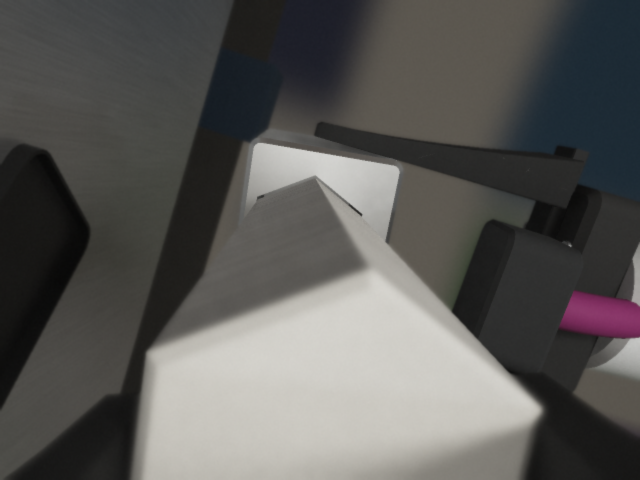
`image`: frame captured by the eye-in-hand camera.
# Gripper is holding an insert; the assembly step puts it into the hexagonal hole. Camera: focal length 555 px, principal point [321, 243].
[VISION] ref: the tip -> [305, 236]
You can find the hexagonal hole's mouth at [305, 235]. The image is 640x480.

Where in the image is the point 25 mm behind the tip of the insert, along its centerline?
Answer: [306, 250]

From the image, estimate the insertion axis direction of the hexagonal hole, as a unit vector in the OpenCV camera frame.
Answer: [-0.03, -0.25, 0.97]

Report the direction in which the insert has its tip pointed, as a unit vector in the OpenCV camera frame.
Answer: [-0.04, -0.17, 0.98]

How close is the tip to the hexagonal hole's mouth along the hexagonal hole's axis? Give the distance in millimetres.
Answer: Hard to tell from nearly end-on: about 0 to 4 mm. A look from the side would help.

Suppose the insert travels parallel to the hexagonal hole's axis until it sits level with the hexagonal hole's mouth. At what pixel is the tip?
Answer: [305, 235]

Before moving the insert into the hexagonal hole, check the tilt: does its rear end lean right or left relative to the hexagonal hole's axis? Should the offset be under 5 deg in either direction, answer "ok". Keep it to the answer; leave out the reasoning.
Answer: ok
